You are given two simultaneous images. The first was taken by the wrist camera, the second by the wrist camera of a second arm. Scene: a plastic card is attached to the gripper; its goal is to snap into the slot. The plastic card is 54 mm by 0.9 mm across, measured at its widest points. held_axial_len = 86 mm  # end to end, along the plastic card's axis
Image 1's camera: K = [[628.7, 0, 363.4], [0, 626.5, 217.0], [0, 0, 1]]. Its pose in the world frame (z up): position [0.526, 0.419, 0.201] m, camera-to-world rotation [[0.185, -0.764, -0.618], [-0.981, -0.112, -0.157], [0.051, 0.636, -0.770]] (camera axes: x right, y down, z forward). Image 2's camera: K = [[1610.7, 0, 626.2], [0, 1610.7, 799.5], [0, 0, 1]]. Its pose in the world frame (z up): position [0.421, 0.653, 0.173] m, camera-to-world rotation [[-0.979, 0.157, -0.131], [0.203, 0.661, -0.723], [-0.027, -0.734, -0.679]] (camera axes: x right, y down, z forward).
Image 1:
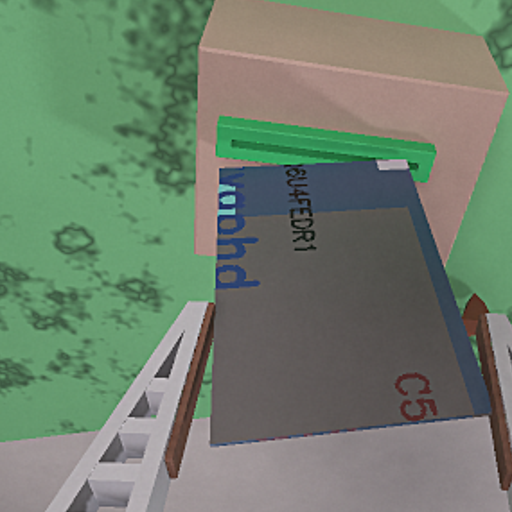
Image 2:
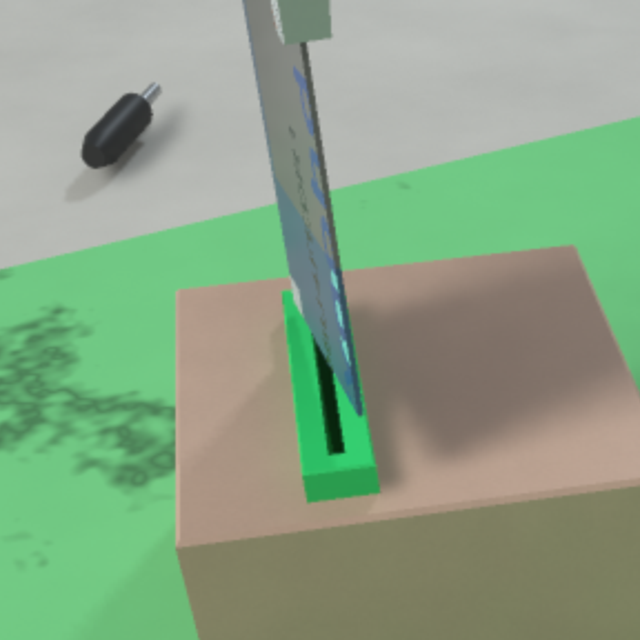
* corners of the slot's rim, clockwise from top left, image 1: (231, 139), (419, 163), (417, 170), (230, 147)

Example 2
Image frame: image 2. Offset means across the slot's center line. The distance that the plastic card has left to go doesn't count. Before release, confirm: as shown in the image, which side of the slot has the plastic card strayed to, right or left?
Right

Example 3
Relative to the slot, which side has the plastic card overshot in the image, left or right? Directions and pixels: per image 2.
Right
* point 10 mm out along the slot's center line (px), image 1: (327, 175)

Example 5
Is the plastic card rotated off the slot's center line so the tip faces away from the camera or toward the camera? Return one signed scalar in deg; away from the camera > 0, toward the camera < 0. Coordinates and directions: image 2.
-5.9

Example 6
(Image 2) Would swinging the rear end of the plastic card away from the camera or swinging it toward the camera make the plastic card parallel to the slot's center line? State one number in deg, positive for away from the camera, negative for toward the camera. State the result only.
-5.9
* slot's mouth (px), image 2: (324, 369)
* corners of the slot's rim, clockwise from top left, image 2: (306, 297), (321, 295), (345, 453), (328, 455)
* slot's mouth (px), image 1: (326, 155)
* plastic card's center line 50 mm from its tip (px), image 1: (334, 289)
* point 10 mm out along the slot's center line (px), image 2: (314, 312)
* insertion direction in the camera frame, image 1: [-0.05, -0.64, 0.77]
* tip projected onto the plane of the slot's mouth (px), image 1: (314, 156)
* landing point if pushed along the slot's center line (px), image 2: (330, 378)

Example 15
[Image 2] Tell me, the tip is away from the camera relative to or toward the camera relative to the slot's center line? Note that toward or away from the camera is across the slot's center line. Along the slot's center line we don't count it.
toward

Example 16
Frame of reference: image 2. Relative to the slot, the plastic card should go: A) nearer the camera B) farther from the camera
B
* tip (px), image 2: (326, 355)
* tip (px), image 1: (314, 164)

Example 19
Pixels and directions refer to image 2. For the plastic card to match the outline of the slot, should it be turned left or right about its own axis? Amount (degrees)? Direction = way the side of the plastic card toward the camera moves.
left, 8.0°

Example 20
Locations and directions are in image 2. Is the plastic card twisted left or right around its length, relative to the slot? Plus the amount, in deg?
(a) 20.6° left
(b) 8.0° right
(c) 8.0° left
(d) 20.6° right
b
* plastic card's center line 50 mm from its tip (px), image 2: (271, 20)

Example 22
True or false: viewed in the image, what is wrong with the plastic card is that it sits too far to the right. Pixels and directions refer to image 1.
False
